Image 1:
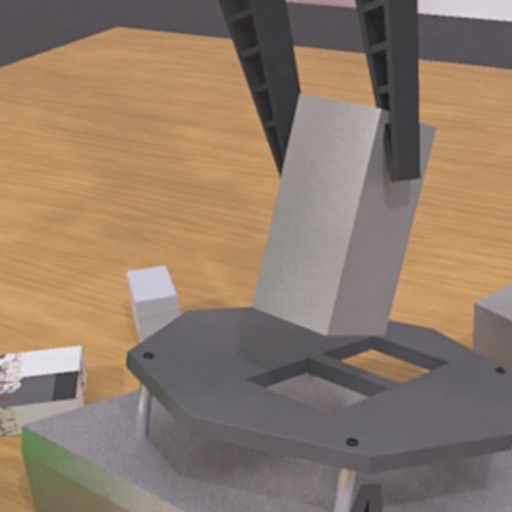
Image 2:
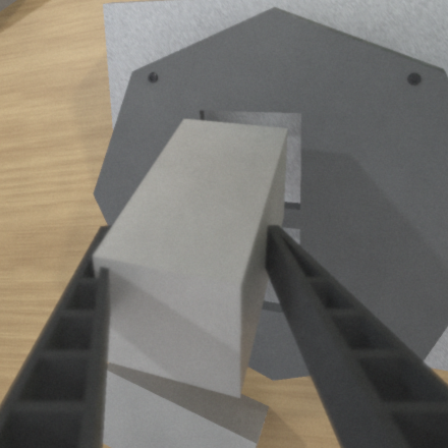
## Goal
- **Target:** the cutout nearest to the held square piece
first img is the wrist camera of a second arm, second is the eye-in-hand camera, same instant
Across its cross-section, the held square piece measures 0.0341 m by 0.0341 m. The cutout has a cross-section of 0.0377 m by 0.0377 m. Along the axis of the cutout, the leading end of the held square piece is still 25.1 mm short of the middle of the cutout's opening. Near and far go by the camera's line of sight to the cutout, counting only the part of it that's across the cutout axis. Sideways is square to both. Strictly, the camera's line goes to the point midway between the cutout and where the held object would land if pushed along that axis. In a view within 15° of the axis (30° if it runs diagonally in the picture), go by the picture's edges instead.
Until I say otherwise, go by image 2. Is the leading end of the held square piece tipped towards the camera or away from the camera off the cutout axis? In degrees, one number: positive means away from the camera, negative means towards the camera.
-9
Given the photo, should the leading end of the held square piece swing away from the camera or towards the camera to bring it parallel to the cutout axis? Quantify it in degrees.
Away, 9°
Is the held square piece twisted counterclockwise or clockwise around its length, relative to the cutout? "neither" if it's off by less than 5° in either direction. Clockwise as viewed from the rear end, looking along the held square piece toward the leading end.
neither
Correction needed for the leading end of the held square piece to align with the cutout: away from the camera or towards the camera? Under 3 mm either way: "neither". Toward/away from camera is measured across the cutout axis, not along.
Away
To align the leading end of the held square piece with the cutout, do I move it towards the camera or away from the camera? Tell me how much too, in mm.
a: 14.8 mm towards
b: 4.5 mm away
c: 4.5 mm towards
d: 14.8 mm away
b
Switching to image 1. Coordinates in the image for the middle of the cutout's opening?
(318, 383)
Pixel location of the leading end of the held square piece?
(318, 321)
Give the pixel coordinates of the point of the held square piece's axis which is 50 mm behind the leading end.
(352, 181)
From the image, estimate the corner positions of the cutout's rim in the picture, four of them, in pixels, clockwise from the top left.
(244, 379), (308, 357), (389, 388), (329, 414)
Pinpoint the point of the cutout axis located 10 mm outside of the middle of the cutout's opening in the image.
(321, 358)
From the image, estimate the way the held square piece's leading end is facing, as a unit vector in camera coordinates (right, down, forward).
[-0.23, 0.96, 0.14]
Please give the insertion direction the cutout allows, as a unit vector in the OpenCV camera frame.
[-0.13, 0.95, 0.29]
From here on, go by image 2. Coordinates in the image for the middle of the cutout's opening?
(249, 159)
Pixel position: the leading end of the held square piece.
(234, 168)
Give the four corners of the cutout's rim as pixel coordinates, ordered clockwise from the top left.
(199, 110), (301, 113), (300, 209), (203, 200)
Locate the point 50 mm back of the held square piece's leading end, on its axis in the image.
(194, 261)
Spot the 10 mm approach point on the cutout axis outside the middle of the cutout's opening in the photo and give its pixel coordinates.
(244, 168)
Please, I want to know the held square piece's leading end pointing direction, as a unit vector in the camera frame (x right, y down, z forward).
[0.37, -0.43, 0.82]
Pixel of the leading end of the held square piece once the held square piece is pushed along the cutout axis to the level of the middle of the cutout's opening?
(248, 146)
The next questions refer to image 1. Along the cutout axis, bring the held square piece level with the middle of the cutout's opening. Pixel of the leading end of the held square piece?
(310, 387)
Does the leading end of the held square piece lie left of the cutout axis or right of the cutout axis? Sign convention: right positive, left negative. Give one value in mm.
-2.8
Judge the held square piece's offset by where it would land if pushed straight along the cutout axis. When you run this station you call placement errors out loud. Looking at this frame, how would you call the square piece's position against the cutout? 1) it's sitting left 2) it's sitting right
1
